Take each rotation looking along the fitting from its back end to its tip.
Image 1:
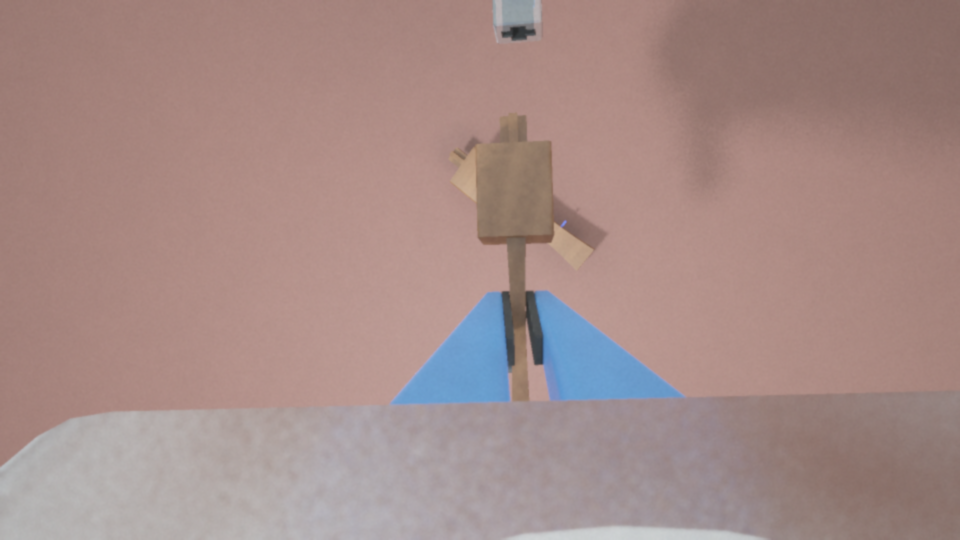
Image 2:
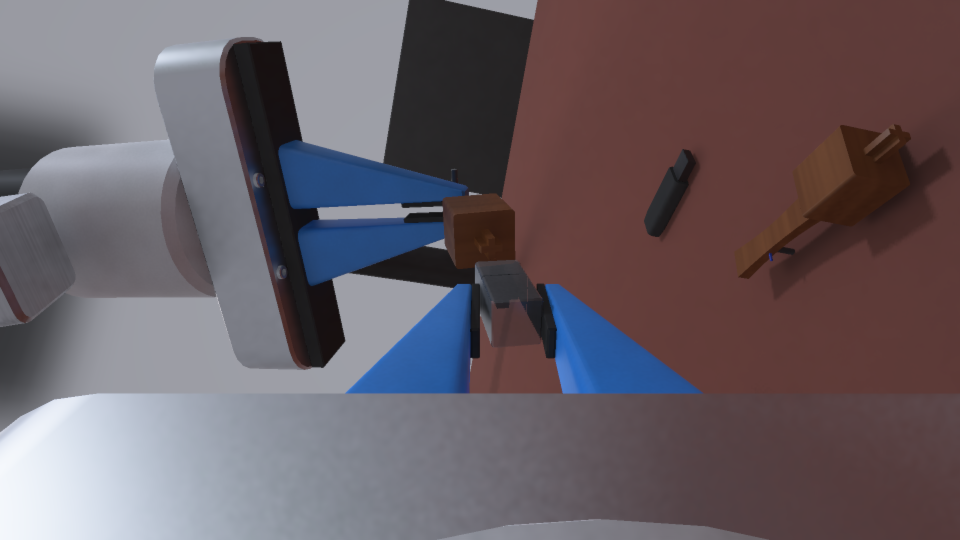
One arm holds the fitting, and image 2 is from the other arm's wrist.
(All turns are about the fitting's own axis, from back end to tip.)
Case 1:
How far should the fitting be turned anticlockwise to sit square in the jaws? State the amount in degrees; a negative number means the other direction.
-4.0
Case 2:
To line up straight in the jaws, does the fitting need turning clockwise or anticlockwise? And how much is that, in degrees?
clockwise, 4.0°
